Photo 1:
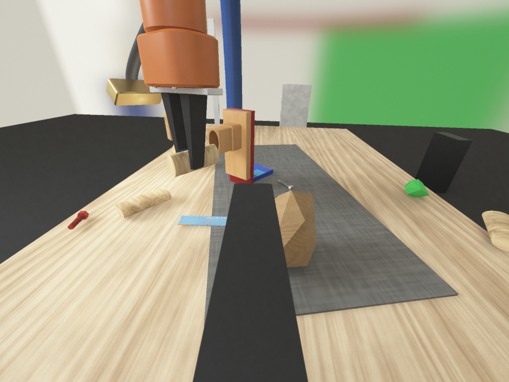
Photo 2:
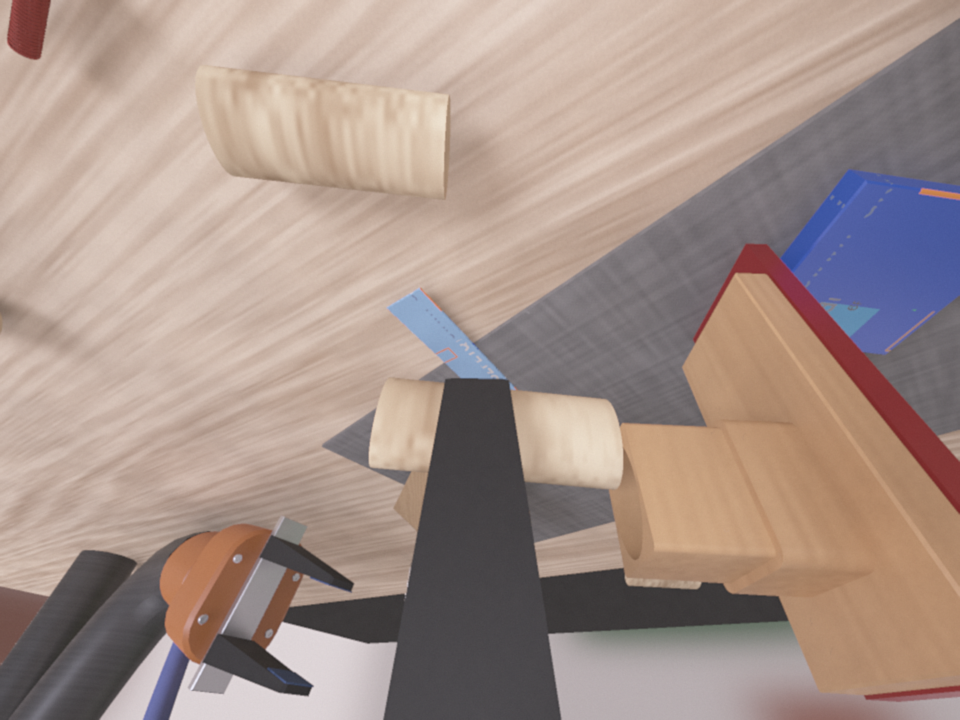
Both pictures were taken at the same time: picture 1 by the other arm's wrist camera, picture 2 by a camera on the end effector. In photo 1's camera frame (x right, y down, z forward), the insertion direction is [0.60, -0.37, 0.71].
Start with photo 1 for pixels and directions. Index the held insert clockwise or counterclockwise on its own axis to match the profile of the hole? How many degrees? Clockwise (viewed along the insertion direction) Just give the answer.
1 degree clockwise

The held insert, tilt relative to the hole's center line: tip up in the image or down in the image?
Down

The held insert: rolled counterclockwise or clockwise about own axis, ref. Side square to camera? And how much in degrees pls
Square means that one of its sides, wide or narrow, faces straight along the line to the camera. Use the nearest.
21 degrees clockwise

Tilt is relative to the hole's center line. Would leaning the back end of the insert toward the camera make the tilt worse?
No

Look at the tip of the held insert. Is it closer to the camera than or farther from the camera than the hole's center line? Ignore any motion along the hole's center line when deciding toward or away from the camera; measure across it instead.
Farther

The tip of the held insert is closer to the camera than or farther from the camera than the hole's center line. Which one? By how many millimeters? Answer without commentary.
5.3 mm farther
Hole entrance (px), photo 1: [213, 141]
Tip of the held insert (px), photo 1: [214, 153]
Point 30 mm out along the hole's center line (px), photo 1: [195, 146]
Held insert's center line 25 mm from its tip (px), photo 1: [199, 158]
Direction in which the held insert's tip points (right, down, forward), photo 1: [0.67, -0.34, 0.66]
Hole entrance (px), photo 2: [624, 497]
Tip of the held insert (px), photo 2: [607, 441]
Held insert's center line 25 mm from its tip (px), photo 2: [519, 433]
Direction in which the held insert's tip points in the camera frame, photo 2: [0.99, 0.10, 0.04]
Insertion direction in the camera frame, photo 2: [1.00, 0.04, -0.02]
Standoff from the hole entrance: 0.9 mm
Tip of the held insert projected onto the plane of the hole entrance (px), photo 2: [611, 441]
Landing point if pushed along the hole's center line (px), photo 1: [215, 153]

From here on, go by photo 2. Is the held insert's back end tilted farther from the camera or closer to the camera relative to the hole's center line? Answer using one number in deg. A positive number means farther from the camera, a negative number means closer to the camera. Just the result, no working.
-4

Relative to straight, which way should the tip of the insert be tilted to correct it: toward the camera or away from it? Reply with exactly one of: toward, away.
toward
